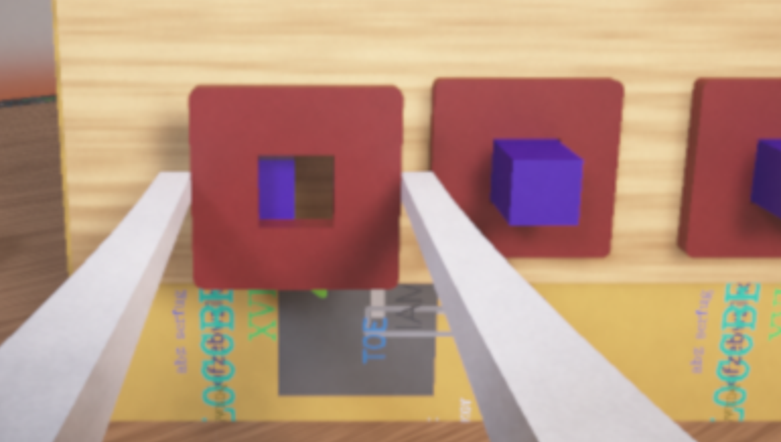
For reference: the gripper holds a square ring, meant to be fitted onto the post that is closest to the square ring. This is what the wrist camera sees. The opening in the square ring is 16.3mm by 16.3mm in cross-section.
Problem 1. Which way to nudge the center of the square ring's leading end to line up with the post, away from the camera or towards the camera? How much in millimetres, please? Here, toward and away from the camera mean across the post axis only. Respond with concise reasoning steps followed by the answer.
Leading end at (296, 183), post at (259, 192)
Gap along the axis ≈ 1.2 mm
Pushed straight on, it lands at (296, 182)
Its miss has a component of 13.4 px towards the camera
Scale that way ≈ 4.3 px/mm
Offset = 13.4 / 4.3 = 3.1 mm
So: Away, 3.1 mm
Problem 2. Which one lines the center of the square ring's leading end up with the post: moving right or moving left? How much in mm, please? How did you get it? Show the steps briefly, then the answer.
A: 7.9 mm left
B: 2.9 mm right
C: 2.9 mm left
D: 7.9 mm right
Leading end at (296, 183), post at (259, 192)
Gap along the axis ≈ 1.2 mm
Pushed straight on, it lands at (296, 182)
Its miss has a component of 35.6 px right
Scale that way ≈ 4.51 px/mm
Offset = 35.6 / 4.51 = 7.9 mm
So: A
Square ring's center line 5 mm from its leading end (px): (296, 191)
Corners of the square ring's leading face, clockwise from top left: (191, 83), (401, 83), (395, 279), (196, 279)
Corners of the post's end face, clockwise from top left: (224, 159), (294, 159), (294, 225), (225, 225)
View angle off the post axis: 20°
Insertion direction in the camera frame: [0.00, -0.19, 0.98]
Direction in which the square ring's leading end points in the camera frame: [0.00, -0.19, 0.98]
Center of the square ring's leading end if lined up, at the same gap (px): (259, 194)
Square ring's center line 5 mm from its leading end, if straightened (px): (296, 191)
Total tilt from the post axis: 0°
